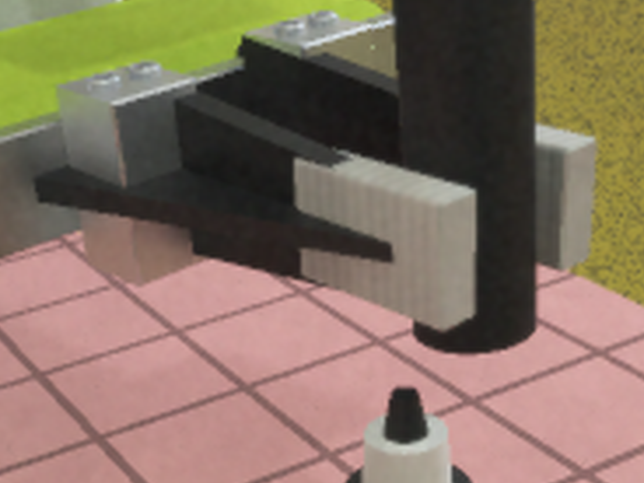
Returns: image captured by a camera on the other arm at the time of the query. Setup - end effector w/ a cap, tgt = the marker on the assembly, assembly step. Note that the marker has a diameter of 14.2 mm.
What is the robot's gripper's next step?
Swing the cap's top 2° to the right and 3° nearer to the camera, pivoting on its leading end. Shift the cap 10.8 mm to the left and 15.1 mm nearer to the camera. Then slide it straight on.
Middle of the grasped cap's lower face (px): (474, 329)
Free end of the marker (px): (404, 392)
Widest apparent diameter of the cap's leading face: 123 px
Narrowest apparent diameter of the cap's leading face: 50 px
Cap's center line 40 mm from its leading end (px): (465, 67)
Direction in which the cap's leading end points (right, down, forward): [0.10, 0.84, 0.53]
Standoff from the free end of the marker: 2.8 mm
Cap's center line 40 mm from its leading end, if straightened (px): (476, 69)
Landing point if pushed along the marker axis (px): (474, 345)
